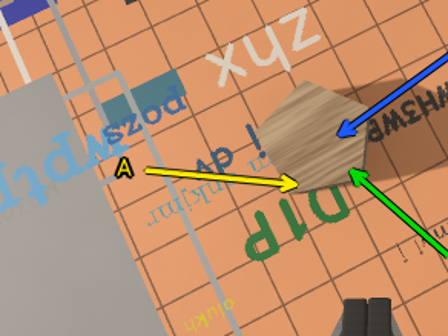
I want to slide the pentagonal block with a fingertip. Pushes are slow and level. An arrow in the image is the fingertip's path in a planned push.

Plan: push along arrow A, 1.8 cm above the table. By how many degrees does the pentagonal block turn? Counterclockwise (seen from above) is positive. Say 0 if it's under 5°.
25
